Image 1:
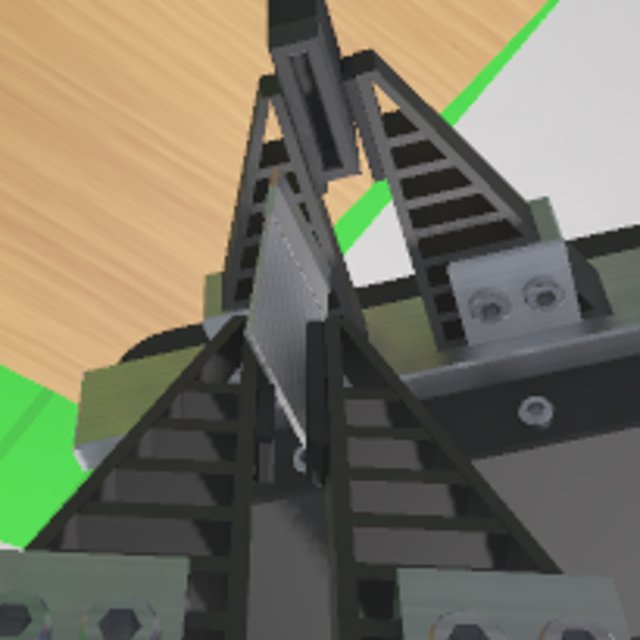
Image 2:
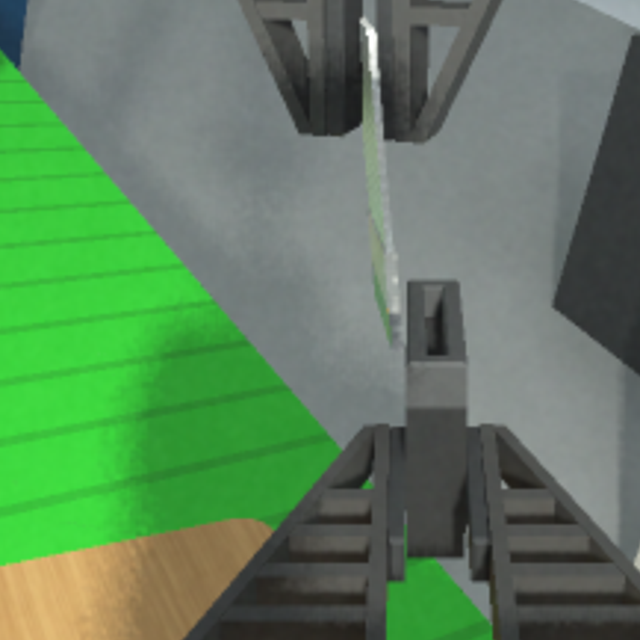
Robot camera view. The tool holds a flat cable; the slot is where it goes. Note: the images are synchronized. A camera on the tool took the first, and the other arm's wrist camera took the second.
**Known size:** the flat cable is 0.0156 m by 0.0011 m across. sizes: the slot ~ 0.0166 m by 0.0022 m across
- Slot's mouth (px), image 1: (315, 113)
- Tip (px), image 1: (301, 220)
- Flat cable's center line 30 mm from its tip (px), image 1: (281, 387)
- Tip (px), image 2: (388, 322)
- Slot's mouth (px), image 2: (434, 317)
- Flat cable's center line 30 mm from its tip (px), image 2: (363, 31)
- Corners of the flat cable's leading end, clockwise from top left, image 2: (374, 296), (385, 294), (404, 351), (392, 353)
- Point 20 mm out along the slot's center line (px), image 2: (435, 149)
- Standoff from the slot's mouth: 5.2 mm
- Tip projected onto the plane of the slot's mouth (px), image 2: (388, 367)
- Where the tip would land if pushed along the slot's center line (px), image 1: (300, 195)
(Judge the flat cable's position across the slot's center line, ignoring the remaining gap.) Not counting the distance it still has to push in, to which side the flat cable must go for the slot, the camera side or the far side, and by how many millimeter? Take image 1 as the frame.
To the camera side, 12.1 mm.
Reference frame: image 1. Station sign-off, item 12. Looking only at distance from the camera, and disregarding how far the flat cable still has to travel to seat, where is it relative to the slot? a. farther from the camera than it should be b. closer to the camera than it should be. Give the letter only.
a
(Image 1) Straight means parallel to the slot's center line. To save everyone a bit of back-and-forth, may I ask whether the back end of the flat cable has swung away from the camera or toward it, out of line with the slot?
Toward
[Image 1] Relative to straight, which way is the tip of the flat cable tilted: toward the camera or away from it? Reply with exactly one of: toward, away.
away
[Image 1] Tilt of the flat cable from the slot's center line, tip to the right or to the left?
Right
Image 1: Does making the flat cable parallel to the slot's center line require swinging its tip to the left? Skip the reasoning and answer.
Yes
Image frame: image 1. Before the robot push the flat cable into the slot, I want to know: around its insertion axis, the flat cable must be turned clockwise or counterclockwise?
Clockwise
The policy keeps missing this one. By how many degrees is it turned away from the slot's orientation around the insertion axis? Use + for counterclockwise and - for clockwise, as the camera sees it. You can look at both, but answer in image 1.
8°
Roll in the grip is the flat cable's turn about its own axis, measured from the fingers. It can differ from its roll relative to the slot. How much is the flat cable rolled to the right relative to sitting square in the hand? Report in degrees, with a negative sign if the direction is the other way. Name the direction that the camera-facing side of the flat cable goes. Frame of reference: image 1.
-26
